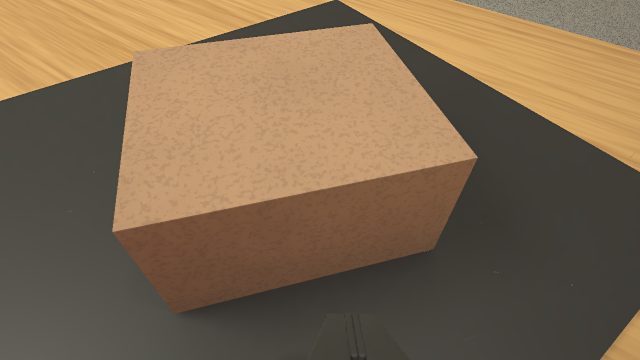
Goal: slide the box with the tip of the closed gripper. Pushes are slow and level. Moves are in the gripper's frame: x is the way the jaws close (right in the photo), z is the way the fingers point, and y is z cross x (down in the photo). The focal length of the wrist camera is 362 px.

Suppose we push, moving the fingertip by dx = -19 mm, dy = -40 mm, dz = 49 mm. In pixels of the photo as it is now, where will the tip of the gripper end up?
[296, 160]

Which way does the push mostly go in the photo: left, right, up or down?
up

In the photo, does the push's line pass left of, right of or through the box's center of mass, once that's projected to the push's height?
Through it

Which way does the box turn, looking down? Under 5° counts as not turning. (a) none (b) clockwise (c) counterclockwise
a

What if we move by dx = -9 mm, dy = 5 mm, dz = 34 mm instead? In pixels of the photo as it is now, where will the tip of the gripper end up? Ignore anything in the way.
[317, 283]

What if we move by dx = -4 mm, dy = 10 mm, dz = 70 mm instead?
[329, 262]

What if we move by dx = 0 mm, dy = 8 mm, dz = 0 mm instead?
[350, 347]

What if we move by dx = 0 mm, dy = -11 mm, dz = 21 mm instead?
[346, 257]

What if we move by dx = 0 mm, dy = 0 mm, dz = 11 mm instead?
[348, 302]
